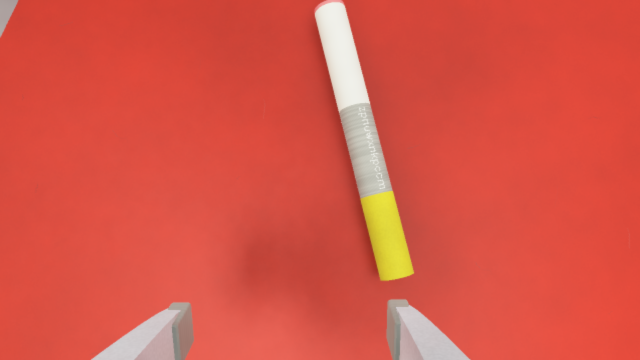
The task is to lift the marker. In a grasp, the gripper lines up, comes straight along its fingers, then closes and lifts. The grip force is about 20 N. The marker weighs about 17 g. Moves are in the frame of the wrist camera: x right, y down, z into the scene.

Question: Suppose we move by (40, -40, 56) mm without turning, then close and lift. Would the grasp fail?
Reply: Yes.
